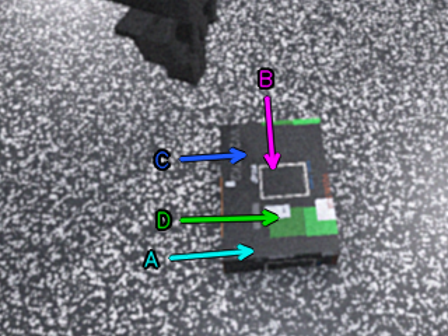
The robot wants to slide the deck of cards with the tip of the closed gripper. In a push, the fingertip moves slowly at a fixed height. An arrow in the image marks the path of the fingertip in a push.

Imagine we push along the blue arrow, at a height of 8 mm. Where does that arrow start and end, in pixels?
From (181, 159) to (243, 154)

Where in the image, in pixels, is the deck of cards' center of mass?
(275, 190)

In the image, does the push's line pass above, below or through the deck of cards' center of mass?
Above it

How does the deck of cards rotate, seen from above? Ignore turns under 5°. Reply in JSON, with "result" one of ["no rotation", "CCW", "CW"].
{"result": "CW"}
